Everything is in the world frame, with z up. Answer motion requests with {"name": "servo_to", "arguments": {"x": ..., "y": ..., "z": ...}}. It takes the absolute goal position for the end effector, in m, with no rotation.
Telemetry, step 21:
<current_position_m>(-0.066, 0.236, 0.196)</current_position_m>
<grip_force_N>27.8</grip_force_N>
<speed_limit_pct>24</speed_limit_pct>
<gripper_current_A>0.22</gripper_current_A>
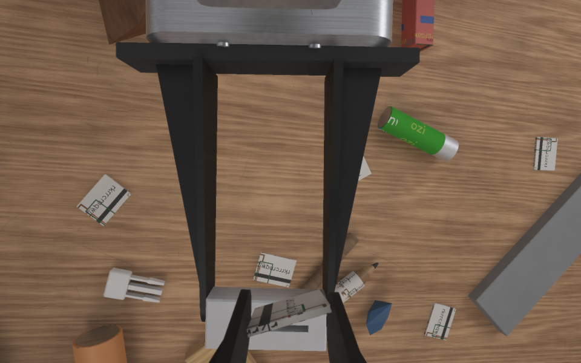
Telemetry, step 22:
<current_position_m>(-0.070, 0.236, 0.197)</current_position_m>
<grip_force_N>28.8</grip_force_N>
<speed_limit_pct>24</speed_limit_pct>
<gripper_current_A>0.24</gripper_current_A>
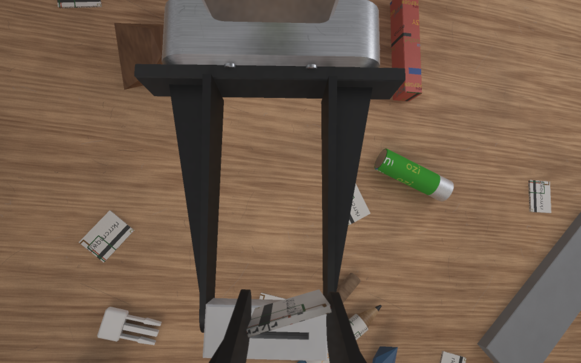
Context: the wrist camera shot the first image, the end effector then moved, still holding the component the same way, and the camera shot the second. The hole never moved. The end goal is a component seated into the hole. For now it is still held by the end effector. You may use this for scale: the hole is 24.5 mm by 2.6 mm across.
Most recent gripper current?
0.24 A
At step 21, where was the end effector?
(-0.066, 0.236, 0.196)
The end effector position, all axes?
(-0.070, 0.236, 0.197)
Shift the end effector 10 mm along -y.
{"name": "servo_to", "arguments": {"x": -0.070, "y": 0.226, "z": 0.197}}
